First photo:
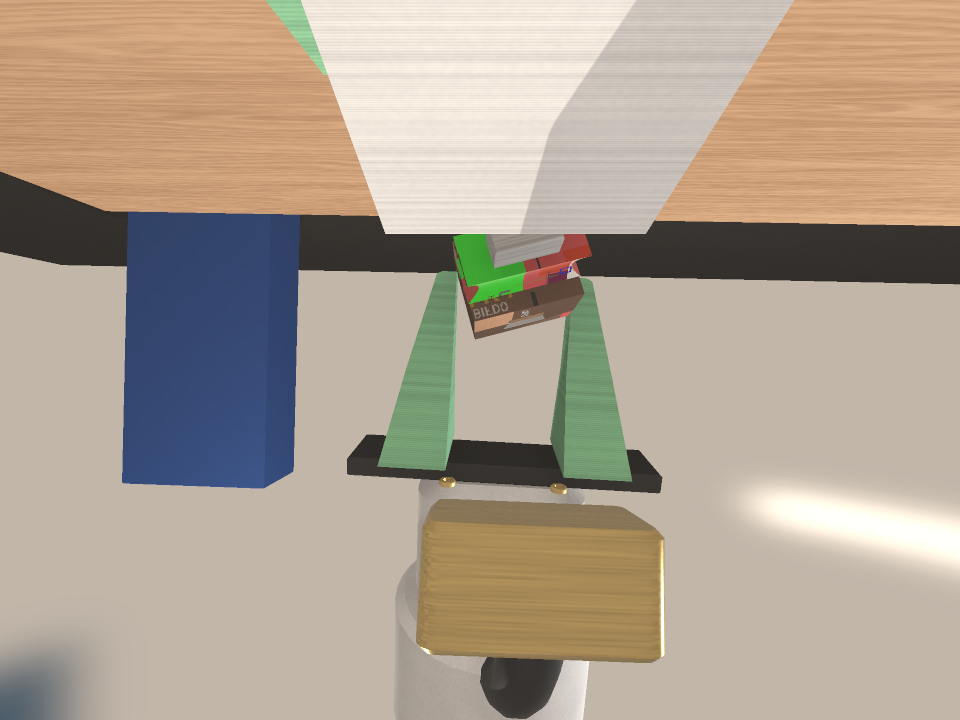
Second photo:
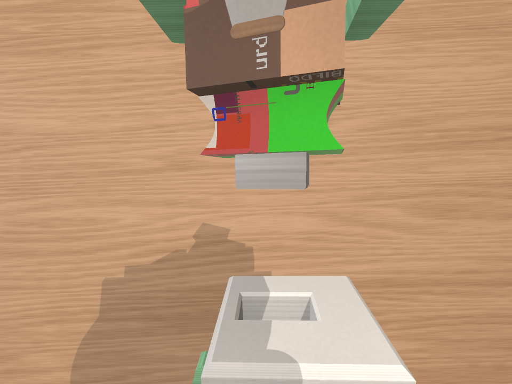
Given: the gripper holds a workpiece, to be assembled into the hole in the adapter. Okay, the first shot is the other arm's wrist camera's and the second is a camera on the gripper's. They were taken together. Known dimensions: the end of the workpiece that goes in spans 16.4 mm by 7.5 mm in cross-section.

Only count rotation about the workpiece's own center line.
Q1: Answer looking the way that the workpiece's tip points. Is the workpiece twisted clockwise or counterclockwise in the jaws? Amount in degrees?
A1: 18° clockwise
